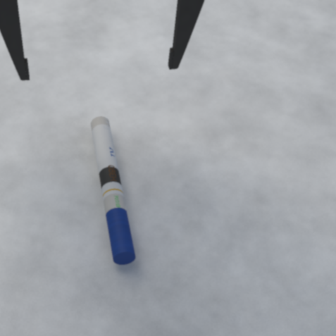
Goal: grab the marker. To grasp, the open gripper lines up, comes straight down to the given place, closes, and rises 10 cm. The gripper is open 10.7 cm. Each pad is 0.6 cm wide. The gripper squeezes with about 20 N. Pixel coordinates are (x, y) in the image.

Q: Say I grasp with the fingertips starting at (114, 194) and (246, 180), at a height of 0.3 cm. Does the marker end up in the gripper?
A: No
